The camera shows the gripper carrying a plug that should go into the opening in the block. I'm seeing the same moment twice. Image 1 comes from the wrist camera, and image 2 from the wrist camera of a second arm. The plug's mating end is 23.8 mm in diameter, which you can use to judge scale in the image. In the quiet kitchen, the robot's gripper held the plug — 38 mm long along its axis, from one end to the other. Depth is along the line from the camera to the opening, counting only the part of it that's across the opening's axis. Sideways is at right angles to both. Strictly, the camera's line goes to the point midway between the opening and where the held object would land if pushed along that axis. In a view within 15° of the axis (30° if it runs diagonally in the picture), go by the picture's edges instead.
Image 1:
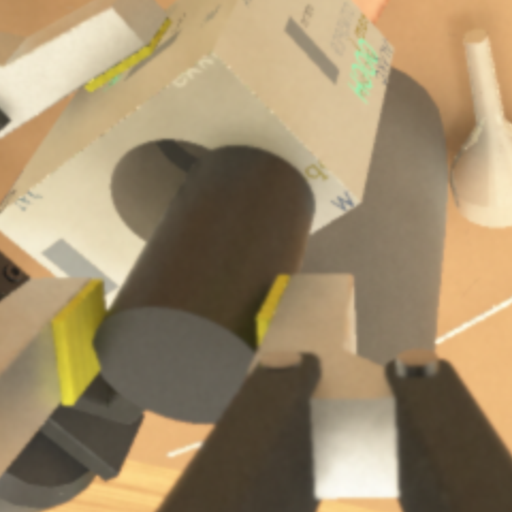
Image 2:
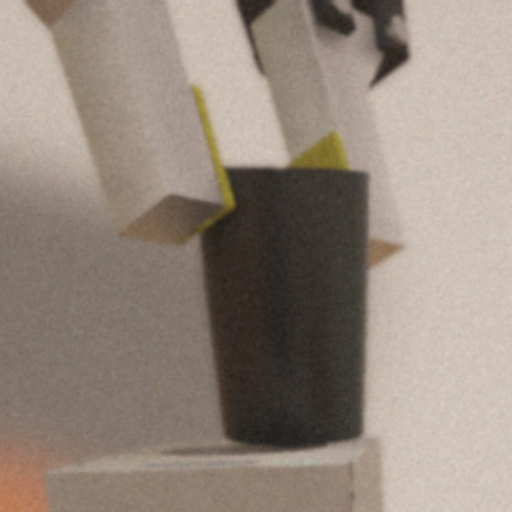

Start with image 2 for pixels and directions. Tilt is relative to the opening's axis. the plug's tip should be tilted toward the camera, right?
yes
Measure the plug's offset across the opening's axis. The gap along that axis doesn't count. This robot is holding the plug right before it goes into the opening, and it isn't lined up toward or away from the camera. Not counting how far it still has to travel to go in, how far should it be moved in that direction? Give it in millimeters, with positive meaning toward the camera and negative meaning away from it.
+10.2 mm
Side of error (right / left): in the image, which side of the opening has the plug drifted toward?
Right
